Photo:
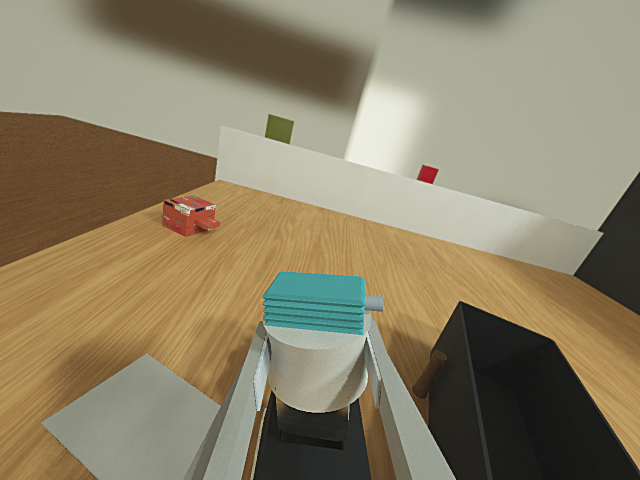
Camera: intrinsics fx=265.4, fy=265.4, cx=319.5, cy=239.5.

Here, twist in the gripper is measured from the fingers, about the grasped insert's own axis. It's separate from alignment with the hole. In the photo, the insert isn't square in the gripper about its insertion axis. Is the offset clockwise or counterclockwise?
Clockwise
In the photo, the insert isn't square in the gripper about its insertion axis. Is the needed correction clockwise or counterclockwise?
Counterclockwise
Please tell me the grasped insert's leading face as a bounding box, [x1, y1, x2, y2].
[291, 394, 341, 441]
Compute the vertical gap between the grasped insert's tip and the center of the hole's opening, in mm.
10.3 mm
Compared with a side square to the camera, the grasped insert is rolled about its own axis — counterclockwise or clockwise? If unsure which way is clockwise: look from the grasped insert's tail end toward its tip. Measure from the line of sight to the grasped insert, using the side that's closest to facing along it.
clockwise
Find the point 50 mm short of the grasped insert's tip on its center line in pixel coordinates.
[317, 329]
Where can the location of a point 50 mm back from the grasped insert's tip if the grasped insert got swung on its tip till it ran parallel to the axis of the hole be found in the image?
[348, 338]
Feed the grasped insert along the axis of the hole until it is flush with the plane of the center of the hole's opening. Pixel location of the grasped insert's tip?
[313, 429]
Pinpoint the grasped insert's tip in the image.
[318, 415]
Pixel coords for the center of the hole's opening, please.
[312, 412]
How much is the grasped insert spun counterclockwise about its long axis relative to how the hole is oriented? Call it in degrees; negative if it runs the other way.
-11
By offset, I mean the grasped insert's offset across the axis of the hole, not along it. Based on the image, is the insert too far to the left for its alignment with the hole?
No
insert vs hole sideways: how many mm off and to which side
3.2 mm, right
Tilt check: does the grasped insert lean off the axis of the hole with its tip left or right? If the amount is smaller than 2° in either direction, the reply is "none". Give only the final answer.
right
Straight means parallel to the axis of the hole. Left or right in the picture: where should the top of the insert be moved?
Right
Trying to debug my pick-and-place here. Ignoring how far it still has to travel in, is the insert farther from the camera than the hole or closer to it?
Closer
